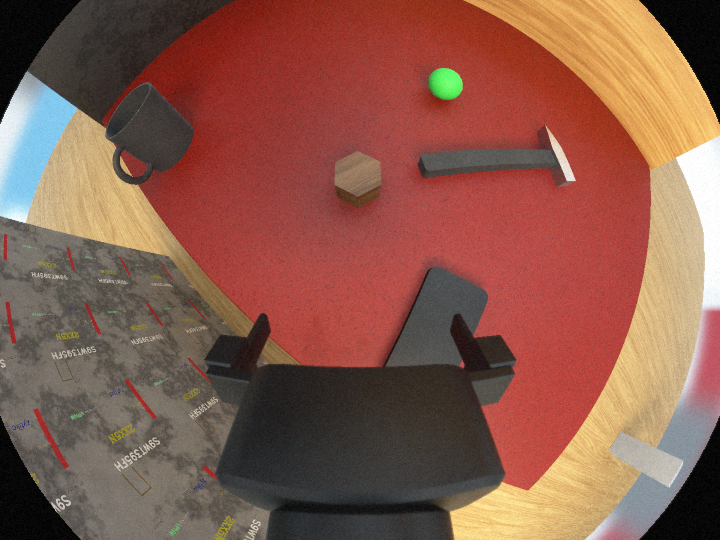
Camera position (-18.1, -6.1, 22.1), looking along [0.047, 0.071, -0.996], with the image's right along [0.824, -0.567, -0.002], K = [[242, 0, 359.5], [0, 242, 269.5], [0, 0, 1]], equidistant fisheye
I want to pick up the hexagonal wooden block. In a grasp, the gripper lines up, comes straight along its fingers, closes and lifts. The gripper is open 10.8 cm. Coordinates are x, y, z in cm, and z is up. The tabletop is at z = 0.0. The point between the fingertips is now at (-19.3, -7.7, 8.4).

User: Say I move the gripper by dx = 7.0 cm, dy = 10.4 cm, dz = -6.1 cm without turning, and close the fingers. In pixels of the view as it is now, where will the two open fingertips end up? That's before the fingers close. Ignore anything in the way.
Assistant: (300, 173) and (417, 173)

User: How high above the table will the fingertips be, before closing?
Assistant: 2.3 cm

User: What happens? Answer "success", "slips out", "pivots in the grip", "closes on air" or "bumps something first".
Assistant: success

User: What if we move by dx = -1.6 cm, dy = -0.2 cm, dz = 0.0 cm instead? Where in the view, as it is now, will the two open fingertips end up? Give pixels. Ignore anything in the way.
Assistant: (253, 337) and (432, 340)

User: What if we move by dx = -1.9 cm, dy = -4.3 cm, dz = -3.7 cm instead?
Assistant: (300, 376) and (441, 374)

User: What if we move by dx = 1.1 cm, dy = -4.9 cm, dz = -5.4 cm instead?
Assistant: (339, 356) and (466, 351)

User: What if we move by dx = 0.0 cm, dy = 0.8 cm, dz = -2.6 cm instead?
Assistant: (277, 308) and (431, 308)
